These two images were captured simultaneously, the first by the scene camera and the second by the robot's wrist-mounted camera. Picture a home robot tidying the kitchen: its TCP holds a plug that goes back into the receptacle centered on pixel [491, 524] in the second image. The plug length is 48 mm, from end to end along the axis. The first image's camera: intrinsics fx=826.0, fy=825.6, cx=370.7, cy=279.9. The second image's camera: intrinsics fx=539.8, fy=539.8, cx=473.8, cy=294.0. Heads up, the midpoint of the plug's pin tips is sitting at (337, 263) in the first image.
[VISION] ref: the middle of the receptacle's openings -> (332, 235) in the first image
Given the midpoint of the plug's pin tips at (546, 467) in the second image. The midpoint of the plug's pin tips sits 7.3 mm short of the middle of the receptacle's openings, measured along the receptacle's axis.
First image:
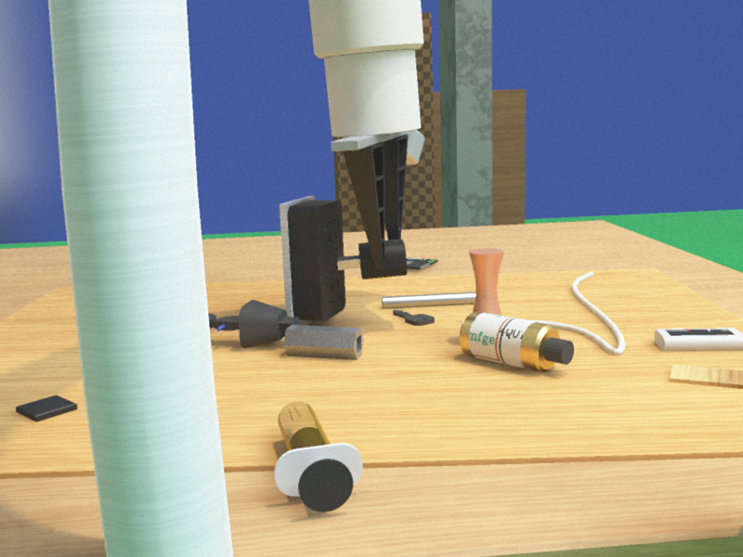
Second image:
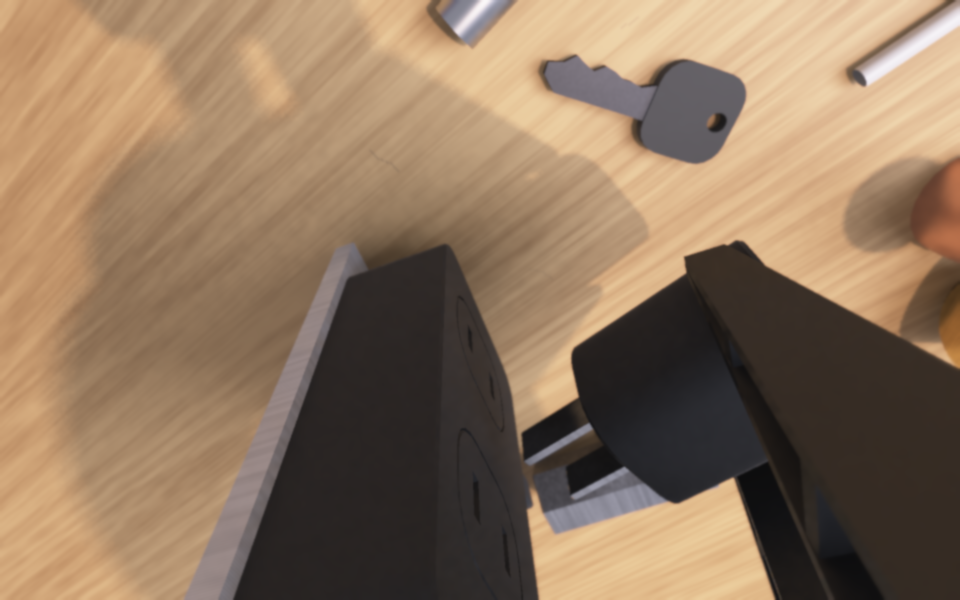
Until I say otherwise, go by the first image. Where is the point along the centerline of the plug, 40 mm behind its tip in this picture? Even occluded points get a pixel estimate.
(394, 258)
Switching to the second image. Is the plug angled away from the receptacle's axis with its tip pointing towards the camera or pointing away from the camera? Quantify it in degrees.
away, 20.1°
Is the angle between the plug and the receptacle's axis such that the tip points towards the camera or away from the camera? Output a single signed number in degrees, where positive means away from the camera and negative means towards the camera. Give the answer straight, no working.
20.1
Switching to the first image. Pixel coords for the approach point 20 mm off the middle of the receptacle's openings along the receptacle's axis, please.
(359, 236)
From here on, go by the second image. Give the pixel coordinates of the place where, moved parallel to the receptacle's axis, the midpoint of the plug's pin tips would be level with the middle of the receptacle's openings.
(507, 477)
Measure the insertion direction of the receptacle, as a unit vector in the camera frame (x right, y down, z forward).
[-0.94, 0.31, 0.15]
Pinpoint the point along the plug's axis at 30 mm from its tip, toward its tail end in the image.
(696, 381)
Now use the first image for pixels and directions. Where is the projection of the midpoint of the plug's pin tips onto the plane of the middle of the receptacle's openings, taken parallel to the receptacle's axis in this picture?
(327, 263)
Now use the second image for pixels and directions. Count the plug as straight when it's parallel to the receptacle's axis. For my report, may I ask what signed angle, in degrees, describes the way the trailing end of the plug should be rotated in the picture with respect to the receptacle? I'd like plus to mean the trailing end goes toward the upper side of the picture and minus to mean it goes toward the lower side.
-11.8°
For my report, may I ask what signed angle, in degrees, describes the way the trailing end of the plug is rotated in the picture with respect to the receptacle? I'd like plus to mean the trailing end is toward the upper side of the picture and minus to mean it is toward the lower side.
+11.8°
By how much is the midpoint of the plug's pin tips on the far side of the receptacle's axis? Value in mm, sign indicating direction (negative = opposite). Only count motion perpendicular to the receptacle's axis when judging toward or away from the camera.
20.4
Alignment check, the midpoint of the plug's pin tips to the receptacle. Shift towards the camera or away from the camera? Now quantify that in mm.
towards, 20.4 mm
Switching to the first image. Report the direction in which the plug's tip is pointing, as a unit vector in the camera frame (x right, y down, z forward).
[-0.99, 0.10, -0.03]
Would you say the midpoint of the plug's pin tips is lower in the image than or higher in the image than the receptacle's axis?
lower
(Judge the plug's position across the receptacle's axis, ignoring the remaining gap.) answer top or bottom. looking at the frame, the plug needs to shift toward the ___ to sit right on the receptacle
top
